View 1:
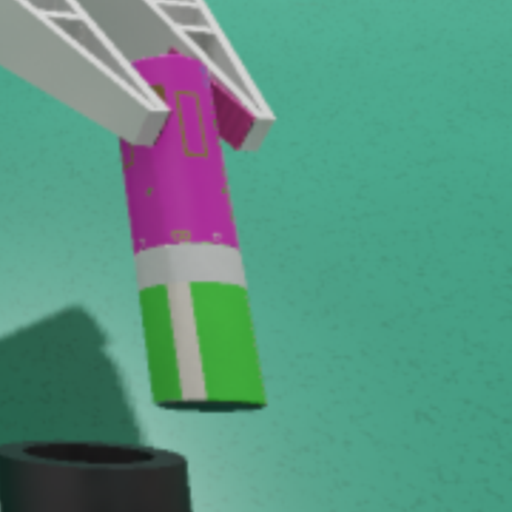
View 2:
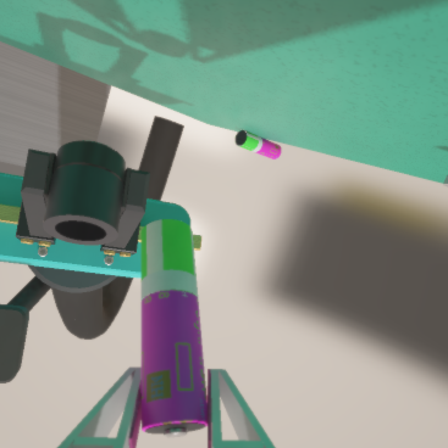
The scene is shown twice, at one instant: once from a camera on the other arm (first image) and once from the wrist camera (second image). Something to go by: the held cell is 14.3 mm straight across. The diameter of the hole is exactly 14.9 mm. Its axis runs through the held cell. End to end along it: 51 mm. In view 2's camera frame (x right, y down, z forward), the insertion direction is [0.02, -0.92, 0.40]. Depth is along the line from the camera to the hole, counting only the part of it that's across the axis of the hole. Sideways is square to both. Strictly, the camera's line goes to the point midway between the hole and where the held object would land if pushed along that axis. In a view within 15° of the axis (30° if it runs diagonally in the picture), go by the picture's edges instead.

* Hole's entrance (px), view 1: (87, 453)
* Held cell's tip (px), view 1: (209, 407)
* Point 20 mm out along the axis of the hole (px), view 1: (72, 280)
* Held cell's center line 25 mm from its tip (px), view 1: (181, 227)
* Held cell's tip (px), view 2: (166, 232)
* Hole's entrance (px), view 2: (81, 231)
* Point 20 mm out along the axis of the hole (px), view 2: (71, 296)
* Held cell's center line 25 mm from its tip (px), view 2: (170, 317)
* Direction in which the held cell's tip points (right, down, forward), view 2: [-0.09, -0.84, 0.54]
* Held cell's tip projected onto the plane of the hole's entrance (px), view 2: (167, 221)
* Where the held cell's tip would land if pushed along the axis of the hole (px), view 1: (212, 434)
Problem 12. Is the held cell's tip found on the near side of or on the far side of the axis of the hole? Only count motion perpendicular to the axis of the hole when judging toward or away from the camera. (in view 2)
Near side
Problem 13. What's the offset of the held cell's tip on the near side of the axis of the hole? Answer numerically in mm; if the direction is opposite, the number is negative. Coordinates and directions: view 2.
+13.5
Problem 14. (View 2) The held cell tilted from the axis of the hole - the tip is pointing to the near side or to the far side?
Far side
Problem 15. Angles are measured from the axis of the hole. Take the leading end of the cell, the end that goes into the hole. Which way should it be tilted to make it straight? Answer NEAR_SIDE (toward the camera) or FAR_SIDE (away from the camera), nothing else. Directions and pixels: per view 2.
NEAR_SIDE
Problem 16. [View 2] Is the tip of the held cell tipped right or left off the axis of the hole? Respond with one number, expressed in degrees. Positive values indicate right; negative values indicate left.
-4
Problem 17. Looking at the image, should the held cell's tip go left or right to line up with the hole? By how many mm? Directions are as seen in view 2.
24.1 mm left
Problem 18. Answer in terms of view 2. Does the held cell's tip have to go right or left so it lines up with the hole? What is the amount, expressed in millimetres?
24.1 mm left
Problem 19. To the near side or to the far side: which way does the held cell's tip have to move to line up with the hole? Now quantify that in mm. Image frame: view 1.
23.2 mm to the near side
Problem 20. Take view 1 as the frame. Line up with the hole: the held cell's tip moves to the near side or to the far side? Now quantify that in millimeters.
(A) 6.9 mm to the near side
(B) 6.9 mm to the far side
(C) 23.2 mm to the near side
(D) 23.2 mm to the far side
C
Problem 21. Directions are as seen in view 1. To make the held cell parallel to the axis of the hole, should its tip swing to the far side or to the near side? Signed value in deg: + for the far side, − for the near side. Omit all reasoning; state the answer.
+11
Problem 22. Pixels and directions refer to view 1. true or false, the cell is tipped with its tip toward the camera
true
